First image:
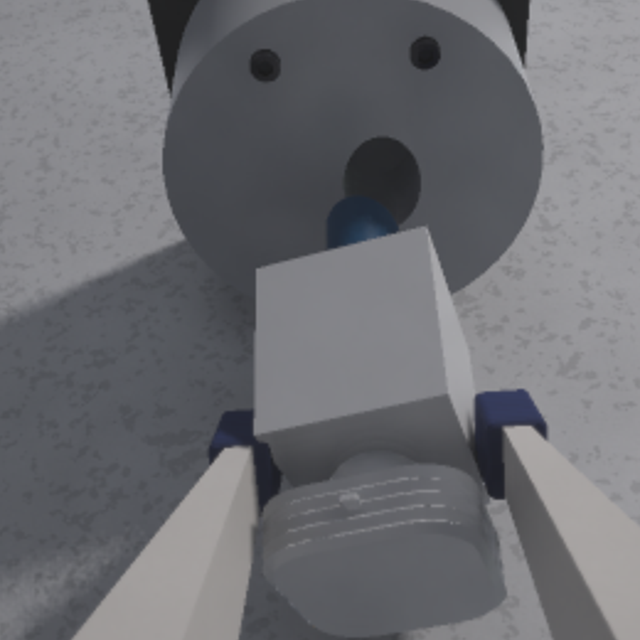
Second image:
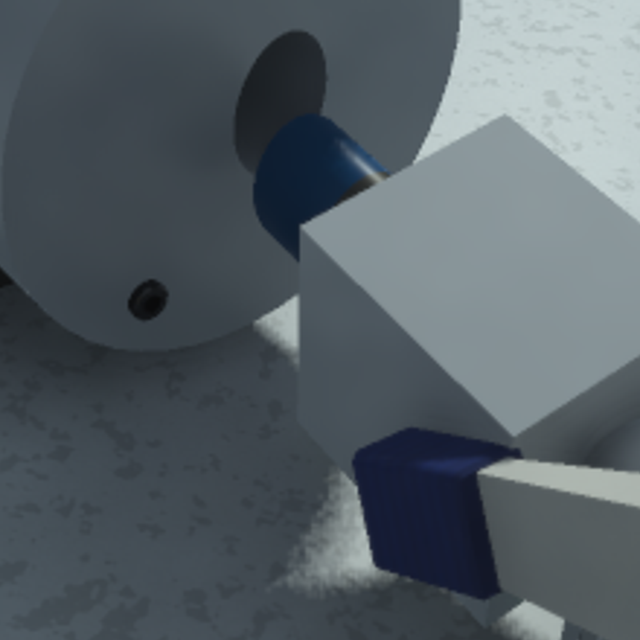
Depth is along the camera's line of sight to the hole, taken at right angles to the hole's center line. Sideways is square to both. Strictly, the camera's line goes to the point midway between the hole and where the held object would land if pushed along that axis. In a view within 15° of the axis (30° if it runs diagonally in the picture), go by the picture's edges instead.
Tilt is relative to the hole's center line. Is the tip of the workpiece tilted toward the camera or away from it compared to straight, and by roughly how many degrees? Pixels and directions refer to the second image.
Toward the camera, 5°
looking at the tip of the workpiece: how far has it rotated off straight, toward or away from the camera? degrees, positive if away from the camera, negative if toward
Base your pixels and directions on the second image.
-5°
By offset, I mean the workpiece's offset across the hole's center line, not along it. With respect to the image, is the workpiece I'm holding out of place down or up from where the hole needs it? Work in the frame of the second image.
down
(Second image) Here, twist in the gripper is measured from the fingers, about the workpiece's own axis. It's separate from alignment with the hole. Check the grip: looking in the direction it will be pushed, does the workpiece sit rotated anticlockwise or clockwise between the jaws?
It sits rotated anticlockwise between the jaws.
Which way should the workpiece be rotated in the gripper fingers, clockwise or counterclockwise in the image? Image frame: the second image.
Clockwise
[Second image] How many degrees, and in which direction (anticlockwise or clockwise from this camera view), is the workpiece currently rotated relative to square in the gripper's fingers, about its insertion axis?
14°, anticlockwise
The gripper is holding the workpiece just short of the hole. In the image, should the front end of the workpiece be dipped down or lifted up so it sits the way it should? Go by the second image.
down
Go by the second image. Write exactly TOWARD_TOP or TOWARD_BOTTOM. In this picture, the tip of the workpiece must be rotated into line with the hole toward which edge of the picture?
TOWARD_BOTTOM
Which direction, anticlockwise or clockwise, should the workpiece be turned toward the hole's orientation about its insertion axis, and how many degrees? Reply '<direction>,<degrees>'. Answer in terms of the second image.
clockwise,14
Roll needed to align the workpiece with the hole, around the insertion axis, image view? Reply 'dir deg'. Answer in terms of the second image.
cw 14
